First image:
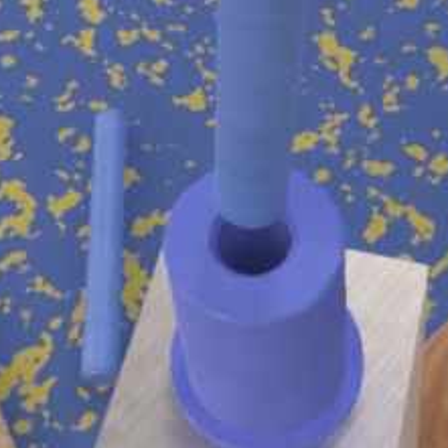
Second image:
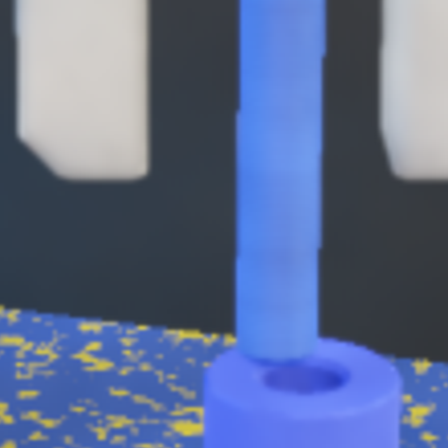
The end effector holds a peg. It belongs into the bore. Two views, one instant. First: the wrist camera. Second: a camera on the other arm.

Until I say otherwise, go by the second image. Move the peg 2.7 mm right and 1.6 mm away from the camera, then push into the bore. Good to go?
Not yet. Swing the peg's top 6° towards the camera, pivoting on its tip. Then make that move, and push it straight in.
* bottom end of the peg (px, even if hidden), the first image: (250, 200)
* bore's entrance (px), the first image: (253, 237)
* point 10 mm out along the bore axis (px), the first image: (247, 186)
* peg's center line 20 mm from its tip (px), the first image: (256, 97)
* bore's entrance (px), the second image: (302, 374)
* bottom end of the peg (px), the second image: (276, 358)
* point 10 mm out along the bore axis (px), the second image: (304, 283)
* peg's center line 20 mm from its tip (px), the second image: (279, 166)
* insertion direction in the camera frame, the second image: [0.00, 0.95, 0.31]
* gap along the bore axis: 2.4 mm
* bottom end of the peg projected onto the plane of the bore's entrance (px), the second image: (275, 380)
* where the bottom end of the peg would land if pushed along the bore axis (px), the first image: (251, 212)
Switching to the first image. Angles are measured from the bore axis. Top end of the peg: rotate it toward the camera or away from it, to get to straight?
Away
